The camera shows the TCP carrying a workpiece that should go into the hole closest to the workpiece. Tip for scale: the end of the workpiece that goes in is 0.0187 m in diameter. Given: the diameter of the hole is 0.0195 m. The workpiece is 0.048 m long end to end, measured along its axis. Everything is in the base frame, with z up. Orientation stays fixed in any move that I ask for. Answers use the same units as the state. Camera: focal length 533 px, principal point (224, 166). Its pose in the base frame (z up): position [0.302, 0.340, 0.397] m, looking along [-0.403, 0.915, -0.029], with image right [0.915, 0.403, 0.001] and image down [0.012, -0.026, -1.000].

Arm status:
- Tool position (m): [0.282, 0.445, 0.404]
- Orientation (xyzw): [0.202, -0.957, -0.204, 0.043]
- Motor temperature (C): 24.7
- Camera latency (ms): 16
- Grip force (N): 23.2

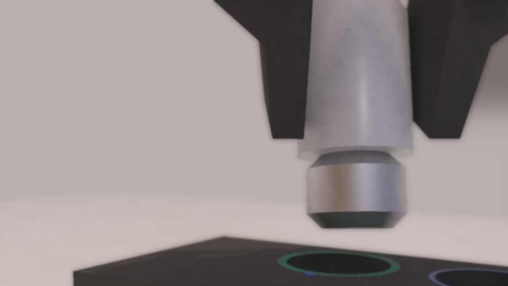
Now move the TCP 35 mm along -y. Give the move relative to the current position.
[0.000, -0.035, 0.000]

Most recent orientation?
[0.202, -0.957, -0.204, 0.043]
